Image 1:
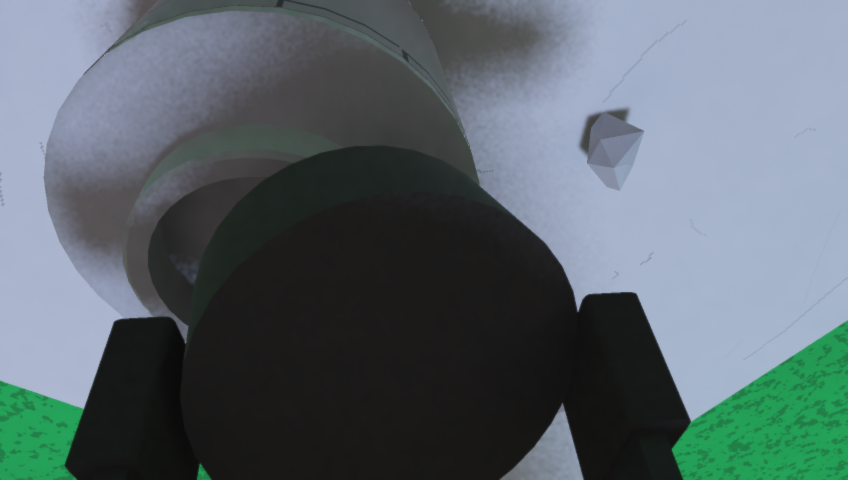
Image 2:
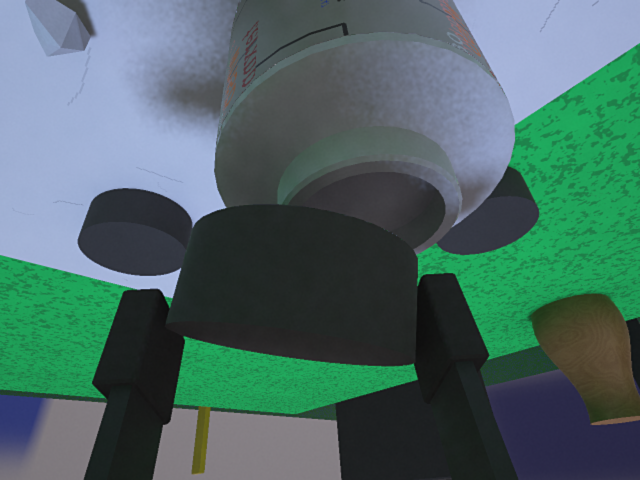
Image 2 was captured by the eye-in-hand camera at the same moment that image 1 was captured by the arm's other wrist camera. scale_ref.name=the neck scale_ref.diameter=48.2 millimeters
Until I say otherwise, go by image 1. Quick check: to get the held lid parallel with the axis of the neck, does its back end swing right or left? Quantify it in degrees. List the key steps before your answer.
Leading end at (366, 304)
20 mm back along its center line: (394, 374)
If it were straight, that would be at (369, 400)
The difference has a component of 21.0 px right
At about 7.18 px/mm, that's 21.0 / 7.18 = 2.9 mm
Its back end leans asin(2.9 / 20) = 8° that way, so its leading end points left
=> left, 8°

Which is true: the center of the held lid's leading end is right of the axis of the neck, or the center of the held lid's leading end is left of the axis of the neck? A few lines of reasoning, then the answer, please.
Leading end at (366, 304), neck at (267, 273)
Gap along the axis ≈ 9.3 mm
Pushed straight on, it lands at (365, 269)
Its miss has a component of 97.8 px right
Scale that way ≈ 5.69 px/mm
Offset = 97.8 / 5.69 = 17.2 mm
=> right

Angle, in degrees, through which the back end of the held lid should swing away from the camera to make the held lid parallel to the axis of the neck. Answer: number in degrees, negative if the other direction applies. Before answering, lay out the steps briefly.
Leading end at (366, 304)
20 mm back along its center line: (394, 374)
If it were straight, that would be at (369, 400)
The difference has a component of 22.4 px toward the camera
At about 4.85 px/mm, that's 22.4 / 4.85 = 4.6 mm
Its back end leans asin(4.6 / 20) = 13° that way, so its leading end points away from the camera
=> 13

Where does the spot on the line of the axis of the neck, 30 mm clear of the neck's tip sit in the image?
(242, 413)

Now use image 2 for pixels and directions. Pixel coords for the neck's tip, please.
(369, 225)

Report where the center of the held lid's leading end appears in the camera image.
(304, 256)

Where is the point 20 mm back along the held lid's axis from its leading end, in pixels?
(292, 339)

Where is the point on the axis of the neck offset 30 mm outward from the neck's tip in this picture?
(387, 335)

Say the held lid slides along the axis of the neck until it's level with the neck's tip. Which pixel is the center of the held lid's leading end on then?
(303, 226)

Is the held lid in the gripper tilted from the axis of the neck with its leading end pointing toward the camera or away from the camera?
toward
